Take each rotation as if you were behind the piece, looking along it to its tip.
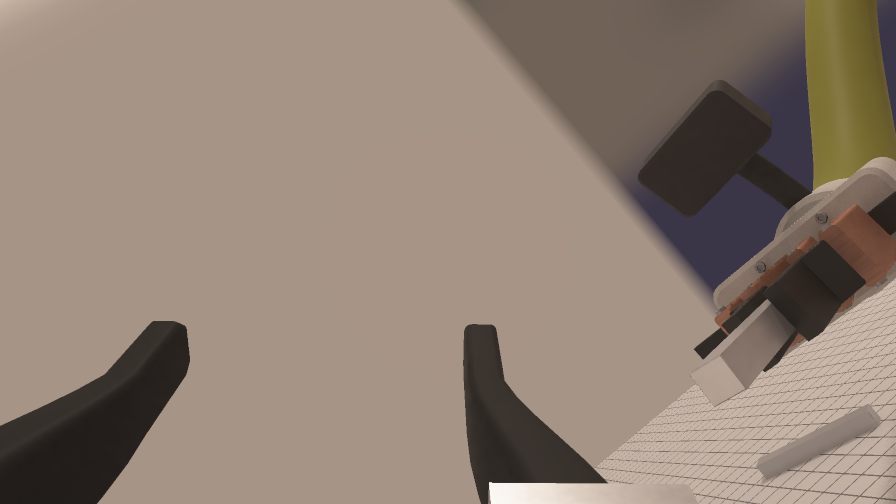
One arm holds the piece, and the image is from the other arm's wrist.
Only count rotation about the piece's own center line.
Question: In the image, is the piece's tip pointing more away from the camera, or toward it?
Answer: Toward

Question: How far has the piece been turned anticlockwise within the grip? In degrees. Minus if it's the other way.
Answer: 4.6
